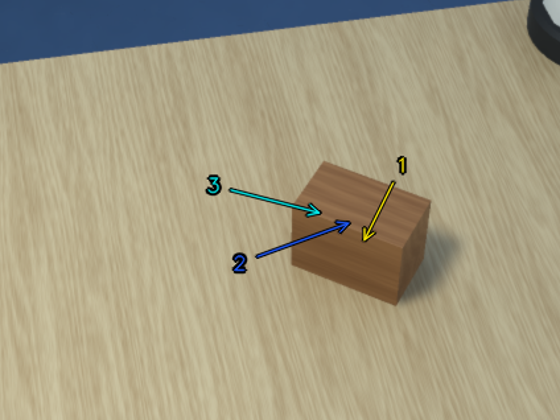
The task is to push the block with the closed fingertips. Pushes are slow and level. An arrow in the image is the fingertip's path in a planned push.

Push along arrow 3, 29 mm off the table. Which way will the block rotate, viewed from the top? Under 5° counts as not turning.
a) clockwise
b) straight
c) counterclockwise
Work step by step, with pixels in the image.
The push goes from (230, 190) to (319, 212).
In the image, it goes mostly right.
The center of mass is at (359, 233). Projected to the push's height, it's at (360, 224).
The push's line passes through the center of mass.
Pushing right, through the center of mass, slides it with almost no turn.
Answer: b
